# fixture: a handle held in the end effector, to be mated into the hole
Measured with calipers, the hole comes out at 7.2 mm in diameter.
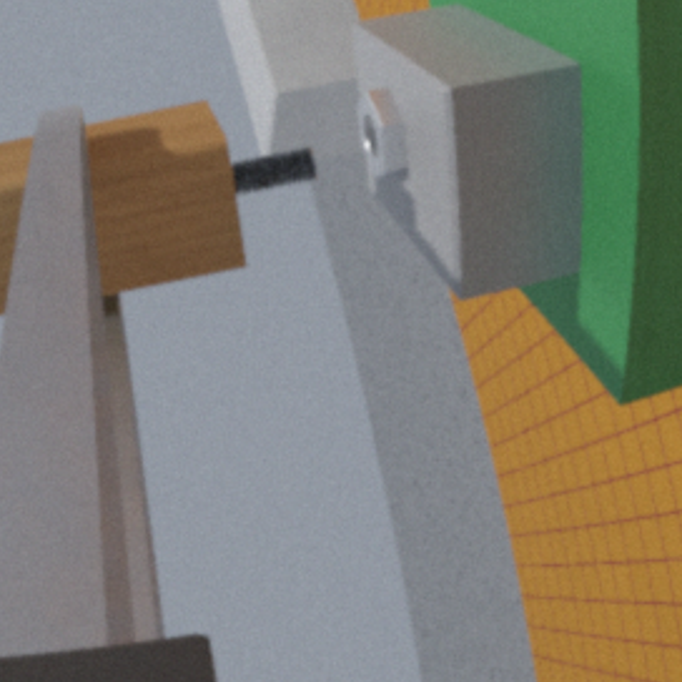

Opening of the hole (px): (370, 136)
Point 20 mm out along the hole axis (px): (254, 160)
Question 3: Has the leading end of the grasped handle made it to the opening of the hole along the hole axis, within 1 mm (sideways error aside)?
No
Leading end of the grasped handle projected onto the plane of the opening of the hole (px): (369, 151)
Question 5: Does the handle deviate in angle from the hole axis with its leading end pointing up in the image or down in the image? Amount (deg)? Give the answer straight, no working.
0.0°
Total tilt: 0.0°
